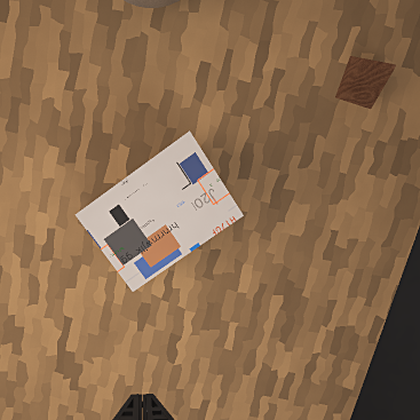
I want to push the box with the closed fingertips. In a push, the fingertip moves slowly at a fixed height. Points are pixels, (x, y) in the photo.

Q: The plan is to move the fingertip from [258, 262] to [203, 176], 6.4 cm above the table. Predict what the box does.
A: It slides, and turns counterclockwise by about 35° (seen from above).
